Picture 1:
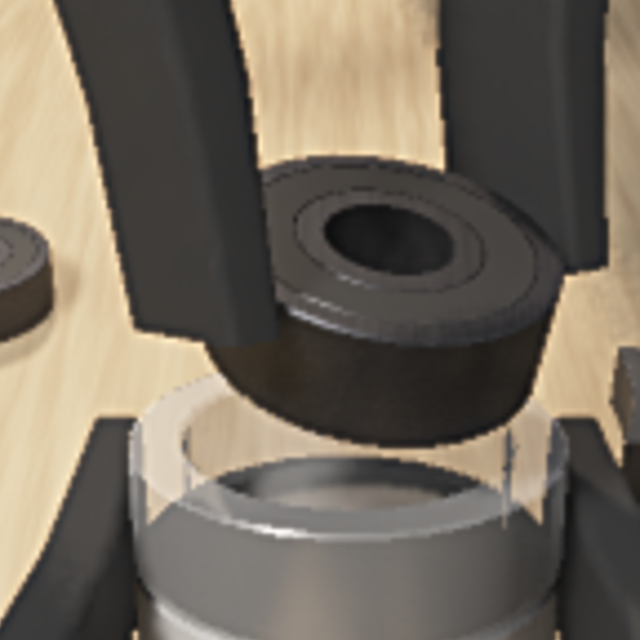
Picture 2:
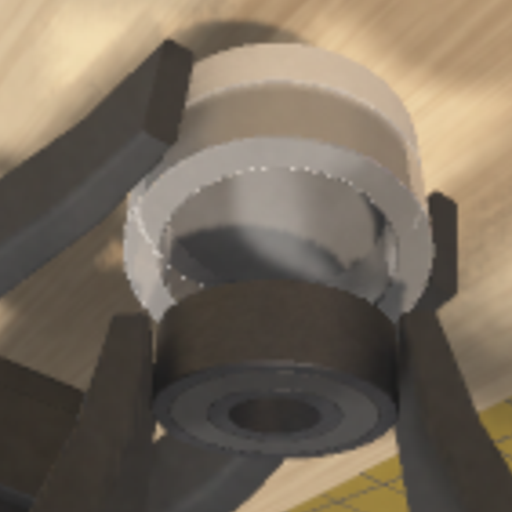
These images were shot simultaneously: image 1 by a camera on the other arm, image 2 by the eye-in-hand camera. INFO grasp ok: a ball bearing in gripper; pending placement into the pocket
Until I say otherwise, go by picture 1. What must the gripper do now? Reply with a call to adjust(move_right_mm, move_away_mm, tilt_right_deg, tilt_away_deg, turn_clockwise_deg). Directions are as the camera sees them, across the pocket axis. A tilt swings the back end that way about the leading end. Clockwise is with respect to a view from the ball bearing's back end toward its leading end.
adjust(-2.1, 3.4, -9, 14, 0)
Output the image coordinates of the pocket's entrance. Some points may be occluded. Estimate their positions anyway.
[347, 431]
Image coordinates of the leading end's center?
[369, 339]
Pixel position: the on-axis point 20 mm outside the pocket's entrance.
[349, 245]
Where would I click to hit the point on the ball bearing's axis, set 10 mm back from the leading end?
[386, 253]
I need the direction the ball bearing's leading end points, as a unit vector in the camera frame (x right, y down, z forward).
[-0.14, 0.82, 0.56]
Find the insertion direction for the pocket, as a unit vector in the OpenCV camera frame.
[0.00, 0.94, 0.34]
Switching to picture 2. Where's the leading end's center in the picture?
[276, 338]
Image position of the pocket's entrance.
[278, 261]
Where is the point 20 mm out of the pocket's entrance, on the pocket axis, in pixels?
[279, 365]
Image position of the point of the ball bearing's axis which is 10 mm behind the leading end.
[274, 404]
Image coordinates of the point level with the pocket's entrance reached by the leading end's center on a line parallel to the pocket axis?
[276, 281]
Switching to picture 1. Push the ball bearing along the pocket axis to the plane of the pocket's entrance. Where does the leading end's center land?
[368, 445]
